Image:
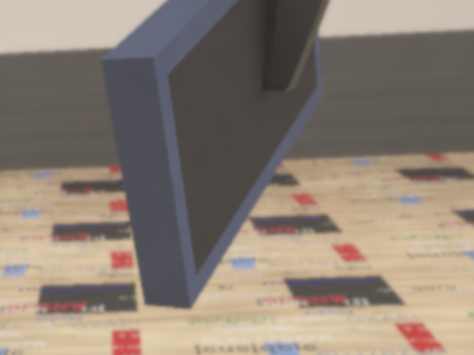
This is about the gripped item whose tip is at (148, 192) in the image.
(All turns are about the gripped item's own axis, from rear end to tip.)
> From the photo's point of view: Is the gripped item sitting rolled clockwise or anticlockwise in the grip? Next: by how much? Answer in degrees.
Anticlockwise, 4°

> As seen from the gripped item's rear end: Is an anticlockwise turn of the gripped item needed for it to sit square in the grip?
Yes

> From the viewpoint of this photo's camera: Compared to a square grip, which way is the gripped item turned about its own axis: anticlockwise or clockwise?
Anticlockwise

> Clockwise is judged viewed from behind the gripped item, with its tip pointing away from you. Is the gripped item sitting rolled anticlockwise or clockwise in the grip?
Clockwise
